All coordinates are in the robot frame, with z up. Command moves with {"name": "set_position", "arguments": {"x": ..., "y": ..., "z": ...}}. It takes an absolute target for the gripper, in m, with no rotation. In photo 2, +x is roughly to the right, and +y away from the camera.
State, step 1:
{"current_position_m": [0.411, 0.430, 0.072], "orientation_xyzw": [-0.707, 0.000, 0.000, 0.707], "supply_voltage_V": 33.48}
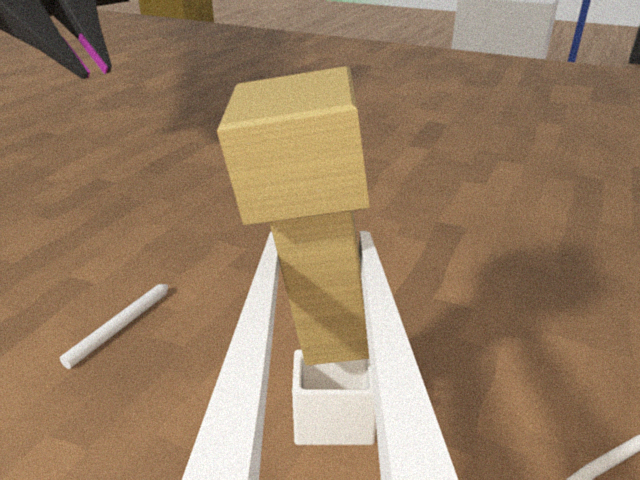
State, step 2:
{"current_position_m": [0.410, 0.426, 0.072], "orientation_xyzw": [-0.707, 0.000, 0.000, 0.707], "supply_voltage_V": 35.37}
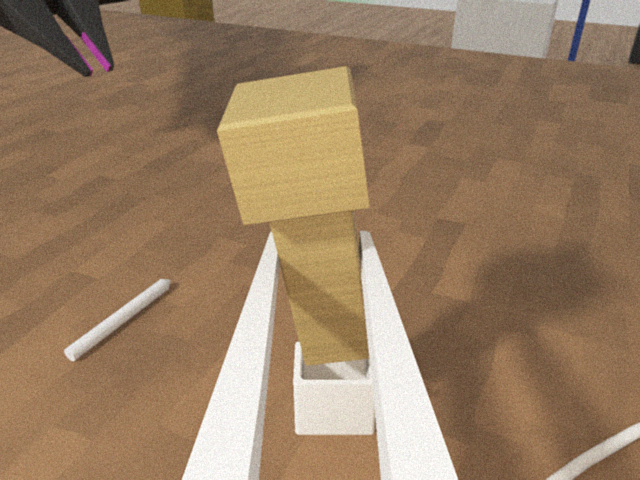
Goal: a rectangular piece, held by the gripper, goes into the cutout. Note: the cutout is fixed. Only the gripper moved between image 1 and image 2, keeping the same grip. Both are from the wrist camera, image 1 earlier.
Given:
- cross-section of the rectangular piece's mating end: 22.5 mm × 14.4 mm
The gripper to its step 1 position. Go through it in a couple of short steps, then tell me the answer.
Now at [0.410, 0.426, 0.072]
Move by [0.001, 0.004, 0.000]
x: 0.410 + 0.001 = 0.411
y: 0.426 + 0.004 = 0.430
z: 0.072 + 0.000 = 0.072
So: {"name": "set_position", "arguments": {"x": 0.411, "y": 0.430, "z": 0.072}}
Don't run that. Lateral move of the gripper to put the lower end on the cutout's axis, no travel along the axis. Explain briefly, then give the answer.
Now at [0.410, 0.426, 0.072]
Move by [-0.001, 0.001, 0.000]
x: 0.410 - 0.001 = 0.409
y: 0.426 + 0.001 = 0.427
z: 0.072 + 0.000 = 0.072
So: {"name": "set_position", "arguments": {"x": 0.409, "y": 0.427, "z": 0.072}}
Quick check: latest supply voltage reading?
35.37 V
